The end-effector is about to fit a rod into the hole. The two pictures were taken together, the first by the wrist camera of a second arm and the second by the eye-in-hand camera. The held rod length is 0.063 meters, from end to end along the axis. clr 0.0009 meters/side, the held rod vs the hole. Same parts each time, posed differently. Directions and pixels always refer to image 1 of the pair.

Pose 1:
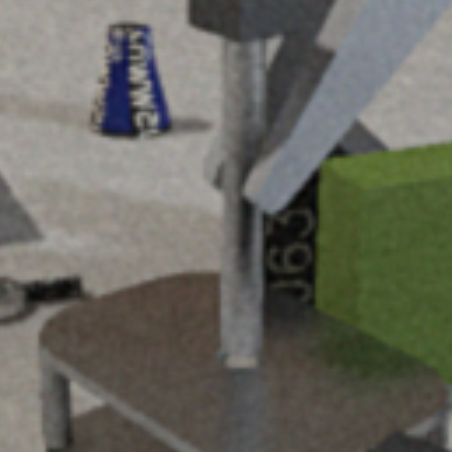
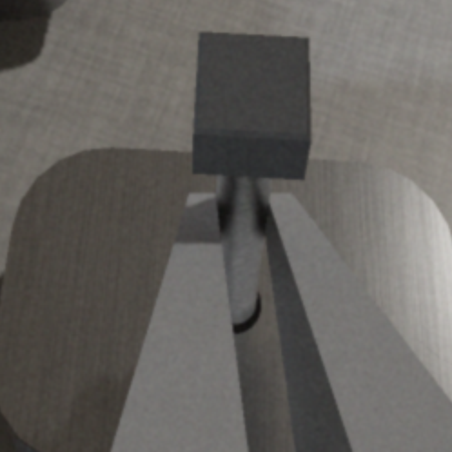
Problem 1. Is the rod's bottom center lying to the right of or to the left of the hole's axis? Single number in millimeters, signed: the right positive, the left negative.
0.0
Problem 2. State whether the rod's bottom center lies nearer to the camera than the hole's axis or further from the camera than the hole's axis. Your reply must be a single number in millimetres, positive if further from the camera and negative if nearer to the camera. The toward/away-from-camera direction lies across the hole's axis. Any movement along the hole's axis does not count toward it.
0.0
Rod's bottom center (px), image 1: (240, 348)
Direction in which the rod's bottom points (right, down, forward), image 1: [-0.06, 0.92, 0.38]

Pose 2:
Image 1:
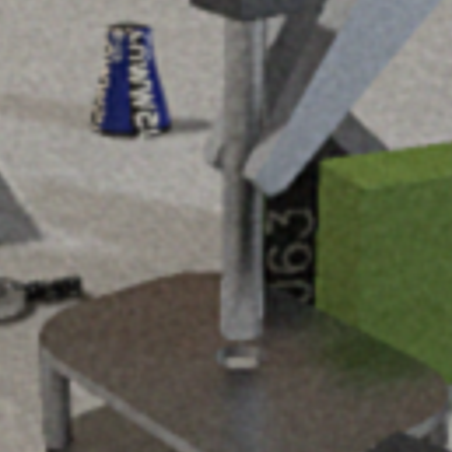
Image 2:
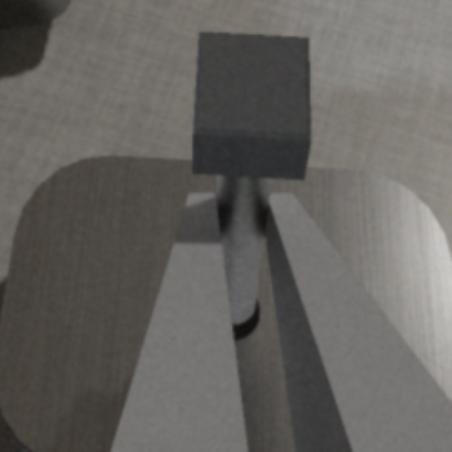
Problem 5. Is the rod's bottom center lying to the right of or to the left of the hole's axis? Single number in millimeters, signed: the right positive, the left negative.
+0.1
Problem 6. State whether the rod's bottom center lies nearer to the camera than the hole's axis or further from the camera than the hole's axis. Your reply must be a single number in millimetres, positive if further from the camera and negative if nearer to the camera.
+0.1
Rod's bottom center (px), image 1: (241, 331)
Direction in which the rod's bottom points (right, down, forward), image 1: [-0.06, 0.92, 0.38]

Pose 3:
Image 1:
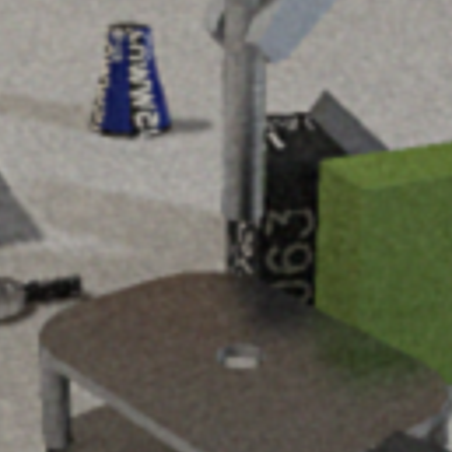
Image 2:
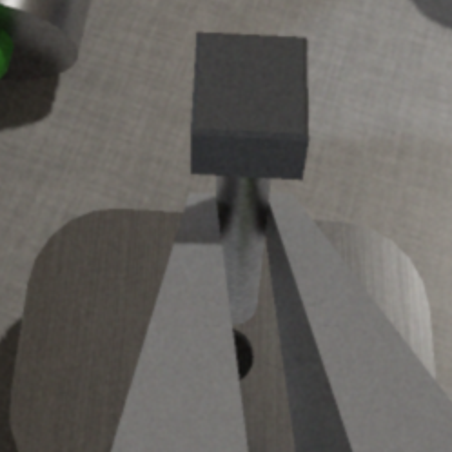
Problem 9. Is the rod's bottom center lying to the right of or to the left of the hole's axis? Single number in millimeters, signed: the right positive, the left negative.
-0.1
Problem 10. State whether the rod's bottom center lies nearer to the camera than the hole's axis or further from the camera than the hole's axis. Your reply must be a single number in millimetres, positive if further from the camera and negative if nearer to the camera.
+0.3
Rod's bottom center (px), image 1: (242, 212)
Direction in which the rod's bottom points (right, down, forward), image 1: [-0.06, 0.92, 0.38]

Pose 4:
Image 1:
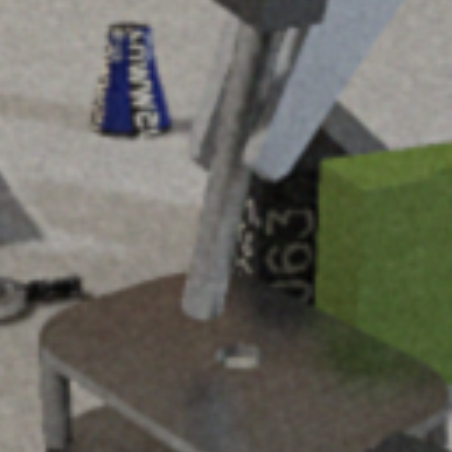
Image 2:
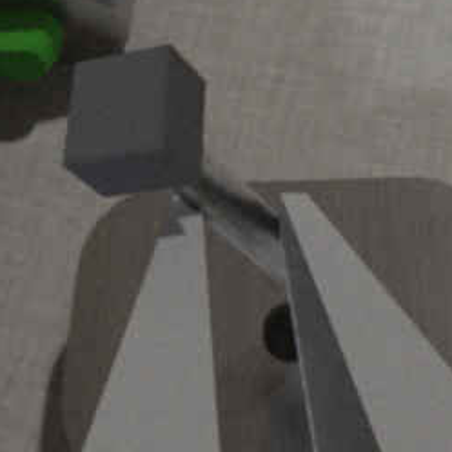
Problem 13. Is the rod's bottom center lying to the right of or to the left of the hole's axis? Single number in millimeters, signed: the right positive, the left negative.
-6.4
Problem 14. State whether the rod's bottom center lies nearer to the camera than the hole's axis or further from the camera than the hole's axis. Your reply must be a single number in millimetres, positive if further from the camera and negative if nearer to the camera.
+3.0
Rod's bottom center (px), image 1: (201, 307)
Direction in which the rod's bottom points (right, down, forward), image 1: [-0.25, 0.82, 0.51]

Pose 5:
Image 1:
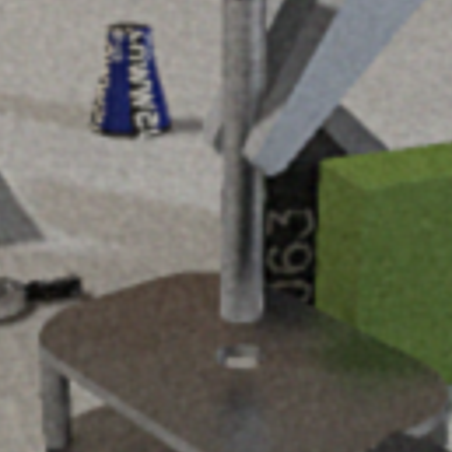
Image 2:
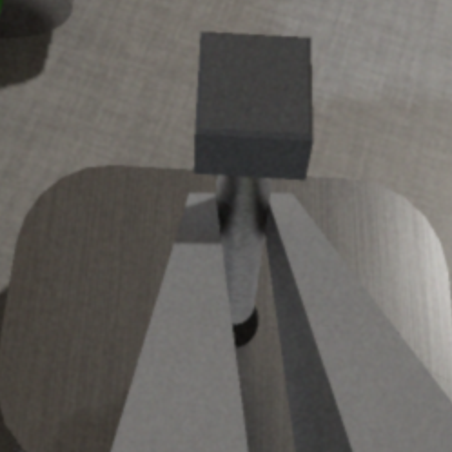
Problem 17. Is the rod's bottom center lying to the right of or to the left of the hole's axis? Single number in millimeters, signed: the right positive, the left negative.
0.0
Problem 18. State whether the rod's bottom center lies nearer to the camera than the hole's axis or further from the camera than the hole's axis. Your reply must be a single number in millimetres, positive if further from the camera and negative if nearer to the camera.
0.0
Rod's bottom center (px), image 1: (241, 313)
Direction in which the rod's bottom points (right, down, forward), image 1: [-0.05, 0.92, 0.38]

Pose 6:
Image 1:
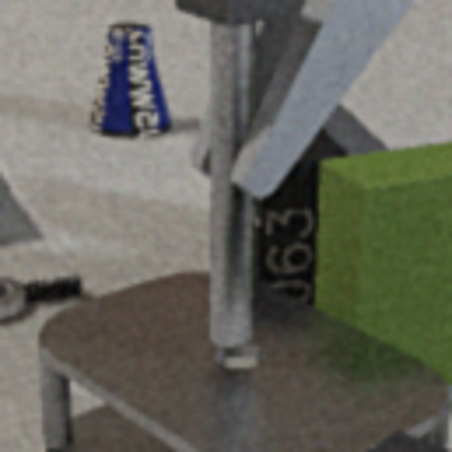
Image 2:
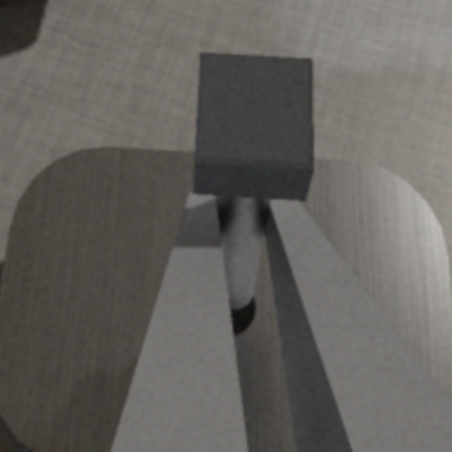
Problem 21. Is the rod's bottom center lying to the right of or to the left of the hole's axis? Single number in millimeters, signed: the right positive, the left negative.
-1.7
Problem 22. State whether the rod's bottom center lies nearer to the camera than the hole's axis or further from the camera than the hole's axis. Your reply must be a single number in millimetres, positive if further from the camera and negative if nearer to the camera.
-0.8
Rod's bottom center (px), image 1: (230, 336)
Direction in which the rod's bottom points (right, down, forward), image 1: [-0.06, 0.92, 0.38]
